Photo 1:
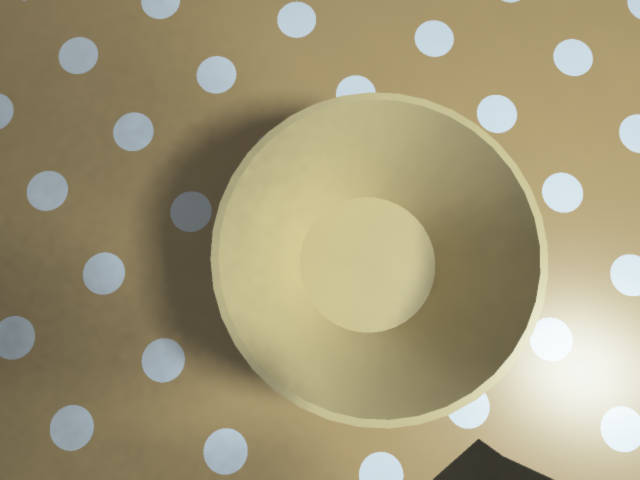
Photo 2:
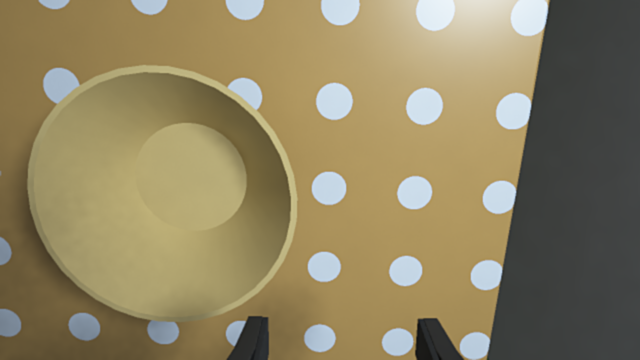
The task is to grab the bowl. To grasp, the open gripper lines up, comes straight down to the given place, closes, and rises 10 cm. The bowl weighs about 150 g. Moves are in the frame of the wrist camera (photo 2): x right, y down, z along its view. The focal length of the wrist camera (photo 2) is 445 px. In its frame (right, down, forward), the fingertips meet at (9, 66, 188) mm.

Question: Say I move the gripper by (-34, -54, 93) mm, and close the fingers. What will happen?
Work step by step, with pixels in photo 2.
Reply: Open fingertips: (232, 197) and (330, 198)
Their height above the table: 28 mm
Way in: clear.
The fingers overlap it by 31 mm from their tips.
Width at the pads: 23 mm
Once gripped, the pads press on it about 20° from head-on.
Weight: about 150 g
Center of mass: (181, 187), 64 mm horizontally from the middle of where it's gripped
That's more twist than the pads can resist.
Answer: It swings in the fingers, since they grip too far from its center of mass.
